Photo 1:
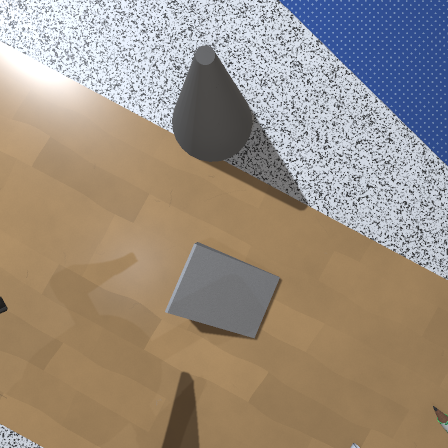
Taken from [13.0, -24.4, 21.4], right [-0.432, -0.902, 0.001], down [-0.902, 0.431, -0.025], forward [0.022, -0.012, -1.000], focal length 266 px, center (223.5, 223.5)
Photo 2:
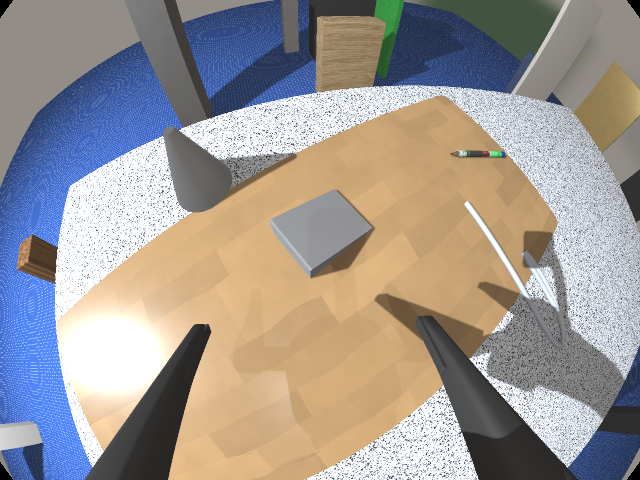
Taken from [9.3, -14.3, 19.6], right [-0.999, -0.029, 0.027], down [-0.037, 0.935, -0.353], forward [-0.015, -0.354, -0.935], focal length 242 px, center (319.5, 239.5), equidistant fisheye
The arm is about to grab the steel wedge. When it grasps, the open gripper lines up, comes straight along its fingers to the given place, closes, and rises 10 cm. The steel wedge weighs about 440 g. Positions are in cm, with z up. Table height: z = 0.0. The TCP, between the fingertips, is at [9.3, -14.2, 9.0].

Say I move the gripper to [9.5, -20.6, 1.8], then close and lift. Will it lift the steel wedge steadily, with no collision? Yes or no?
No

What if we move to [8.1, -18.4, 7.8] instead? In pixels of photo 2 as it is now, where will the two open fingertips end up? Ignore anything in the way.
[250, 249] and [421, 243]
